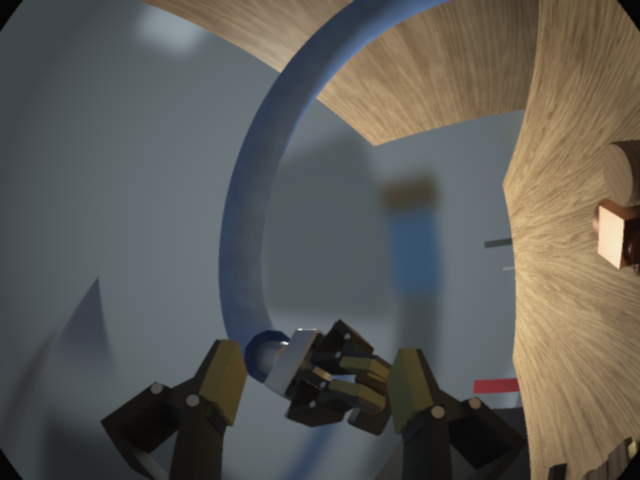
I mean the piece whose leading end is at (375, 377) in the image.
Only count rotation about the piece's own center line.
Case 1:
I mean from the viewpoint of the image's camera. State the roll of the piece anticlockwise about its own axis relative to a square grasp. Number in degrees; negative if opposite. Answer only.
-7
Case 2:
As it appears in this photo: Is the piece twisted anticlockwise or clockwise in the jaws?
clockwise
